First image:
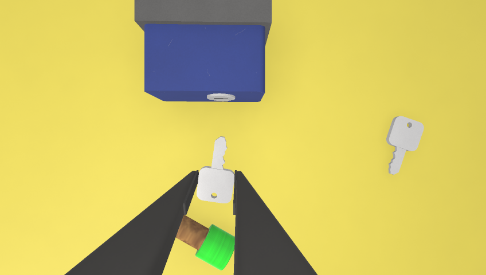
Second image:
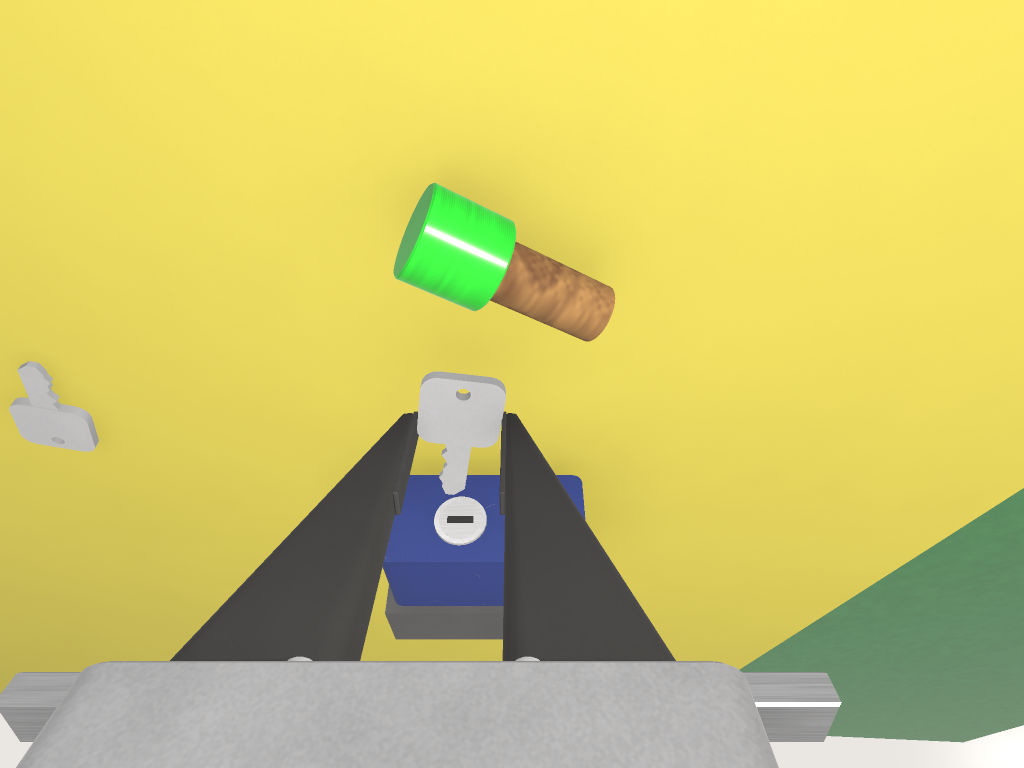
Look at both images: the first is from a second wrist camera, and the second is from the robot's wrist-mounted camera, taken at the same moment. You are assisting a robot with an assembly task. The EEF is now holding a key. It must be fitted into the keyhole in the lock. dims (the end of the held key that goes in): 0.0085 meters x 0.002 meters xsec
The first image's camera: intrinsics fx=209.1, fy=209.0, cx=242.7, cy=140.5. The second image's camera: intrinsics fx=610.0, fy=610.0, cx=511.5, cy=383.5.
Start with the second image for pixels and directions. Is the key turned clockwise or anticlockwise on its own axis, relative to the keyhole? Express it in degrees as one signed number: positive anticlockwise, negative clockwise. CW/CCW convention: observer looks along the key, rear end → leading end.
0
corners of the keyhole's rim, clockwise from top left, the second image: (447, 516), (473, 516), (473, 522), (446, 522)
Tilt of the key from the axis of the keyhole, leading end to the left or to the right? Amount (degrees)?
left, 11°
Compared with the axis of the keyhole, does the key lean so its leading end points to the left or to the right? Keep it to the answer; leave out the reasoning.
left
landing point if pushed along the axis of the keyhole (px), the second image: (455, 529)
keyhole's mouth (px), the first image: (221, 98)
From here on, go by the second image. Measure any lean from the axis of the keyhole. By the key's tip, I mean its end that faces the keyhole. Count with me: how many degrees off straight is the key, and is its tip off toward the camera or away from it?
11 degrees, toward the camera.
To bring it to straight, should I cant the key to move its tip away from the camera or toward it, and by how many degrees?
Tip away from the camera, 11°
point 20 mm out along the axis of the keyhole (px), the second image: (456, 488)
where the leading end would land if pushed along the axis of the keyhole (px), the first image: (222, 97)
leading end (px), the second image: (450, 491)
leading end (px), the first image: (222, 136)
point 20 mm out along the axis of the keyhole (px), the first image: (220, 129)
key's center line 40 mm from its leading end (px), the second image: (463, 388)
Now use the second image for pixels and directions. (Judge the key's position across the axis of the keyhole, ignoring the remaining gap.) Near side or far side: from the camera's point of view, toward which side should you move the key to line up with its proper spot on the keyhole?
Far side
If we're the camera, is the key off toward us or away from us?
toward us
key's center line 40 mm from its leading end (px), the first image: (214, 195)
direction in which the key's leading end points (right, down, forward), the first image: [0.16, -0.96, -0.22]
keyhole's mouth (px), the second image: (460, 519)
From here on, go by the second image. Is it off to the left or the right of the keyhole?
left
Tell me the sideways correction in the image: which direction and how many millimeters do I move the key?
Right, 2.0 mm
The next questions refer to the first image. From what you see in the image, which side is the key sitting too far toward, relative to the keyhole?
The right
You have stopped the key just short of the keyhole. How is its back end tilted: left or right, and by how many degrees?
Left, 8°
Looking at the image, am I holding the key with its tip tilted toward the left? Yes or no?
No
